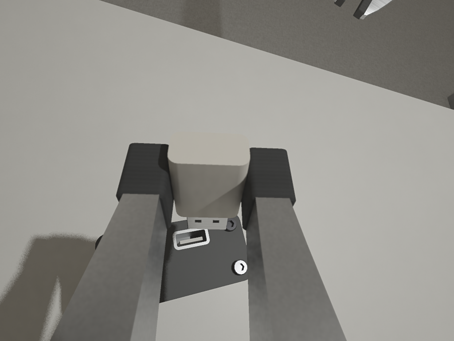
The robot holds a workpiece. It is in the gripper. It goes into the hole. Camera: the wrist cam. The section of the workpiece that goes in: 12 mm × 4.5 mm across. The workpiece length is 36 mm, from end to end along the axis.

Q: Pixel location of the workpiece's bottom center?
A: (207, 222)

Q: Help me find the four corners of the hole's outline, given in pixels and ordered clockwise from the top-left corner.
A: (175, 234), (204, 229), (207, 241), (177, 247)

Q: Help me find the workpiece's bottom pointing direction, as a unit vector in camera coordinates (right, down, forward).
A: [-0.07, 0.60, 0.80]

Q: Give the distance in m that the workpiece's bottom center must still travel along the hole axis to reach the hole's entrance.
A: Hard to tell from nearly end-on: probably 0.0220 to 0.0350 m. A side view would help.

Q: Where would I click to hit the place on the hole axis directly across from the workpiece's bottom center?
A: (206, 219)

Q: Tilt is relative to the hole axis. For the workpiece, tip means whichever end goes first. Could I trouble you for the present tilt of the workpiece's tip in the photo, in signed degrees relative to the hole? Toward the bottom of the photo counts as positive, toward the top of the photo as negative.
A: +12°

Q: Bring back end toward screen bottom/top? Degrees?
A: Toward screen bottom, 12°

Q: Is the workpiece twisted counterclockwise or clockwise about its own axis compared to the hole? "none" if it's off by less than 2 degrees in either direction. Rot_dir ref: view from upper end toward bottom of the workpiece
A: clockwise

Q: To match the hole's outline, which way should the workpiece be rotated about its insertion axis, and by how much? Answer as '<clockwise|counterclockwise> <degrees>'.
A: counterclockwise 15

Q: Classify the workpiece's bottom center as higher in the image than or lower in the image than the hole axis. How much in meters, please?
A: lower, 0.0010 m

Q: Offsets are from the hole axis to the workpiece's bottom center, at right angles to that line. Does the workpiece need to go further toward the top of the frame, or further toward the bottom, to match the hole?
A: Further toward the top

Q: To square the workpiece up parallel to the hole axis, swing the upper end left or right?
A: right

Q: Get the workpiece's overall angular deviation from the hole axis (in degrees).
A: 16 degrees
